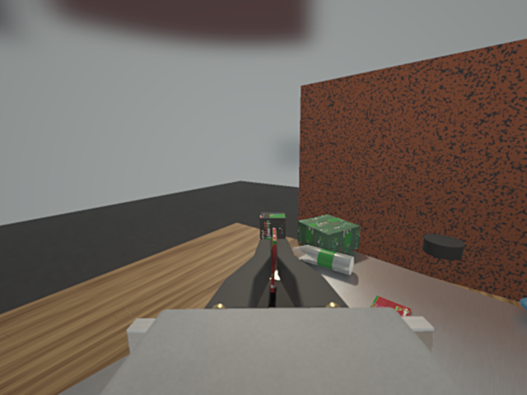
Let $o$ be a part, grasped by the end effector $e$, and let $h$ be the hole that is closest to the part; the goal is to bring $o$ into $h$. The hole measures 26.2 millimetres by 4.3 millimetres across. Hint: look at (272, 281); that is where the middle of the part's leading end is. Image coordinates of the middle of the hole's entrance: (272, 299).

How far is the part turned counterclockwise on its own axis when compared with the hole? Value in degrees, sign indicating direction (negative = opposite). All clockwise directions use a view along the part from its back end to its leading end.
+3
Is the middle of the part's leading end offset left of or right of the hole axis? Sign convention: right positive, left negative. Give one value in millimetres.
+0.1
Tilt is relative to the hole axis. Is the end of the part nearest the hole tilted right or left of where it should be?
left
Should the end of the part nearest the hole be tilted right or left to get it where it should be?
right
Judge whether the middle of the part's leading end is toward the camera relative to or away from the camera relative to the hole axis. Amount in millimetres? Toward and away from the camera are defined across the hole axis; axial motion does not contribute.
Away, 1.3 mm
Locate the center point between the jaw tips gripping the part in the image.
(273, 248)
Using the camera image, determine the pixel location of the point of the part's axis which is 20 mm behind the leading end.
(273, 252)
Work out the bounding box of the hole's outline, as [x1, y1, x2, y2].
[267, 286, 276, 314]
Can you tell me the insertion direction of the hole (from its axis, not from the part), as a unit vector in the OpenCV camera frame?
[0.02, 0.97, 0.23]
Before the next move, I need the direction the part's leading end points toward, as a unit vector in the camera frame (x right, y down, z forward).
[-0.04, 0.99, 0.16]
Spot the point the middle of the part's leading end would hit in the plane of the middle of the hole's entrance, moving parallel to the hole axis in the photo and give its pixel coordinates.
(272, 298)
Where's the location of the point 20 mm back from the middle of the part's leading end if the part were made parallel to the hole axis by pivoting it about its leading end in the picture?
(271, 253)
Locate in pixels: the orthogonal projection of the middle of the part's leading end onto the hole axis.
(272, 282)
